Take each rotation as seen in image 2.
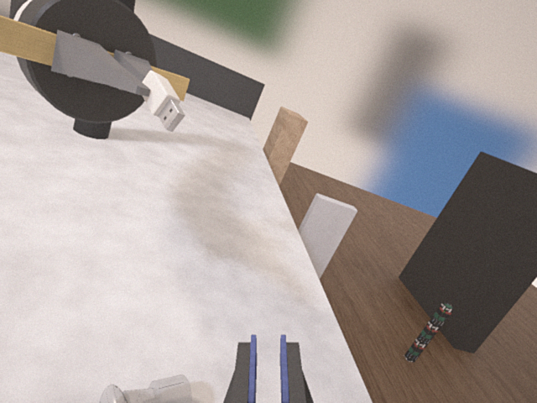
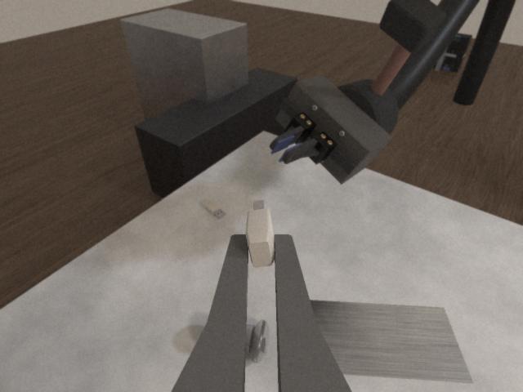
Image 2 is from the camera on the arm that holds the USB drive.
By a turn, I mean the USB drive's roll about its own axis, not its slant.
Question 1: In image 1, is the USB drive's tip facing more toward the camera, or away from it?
toward
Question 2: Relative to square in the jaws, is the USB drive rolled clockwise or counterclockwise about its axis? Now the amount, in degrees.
9° counterclockwise
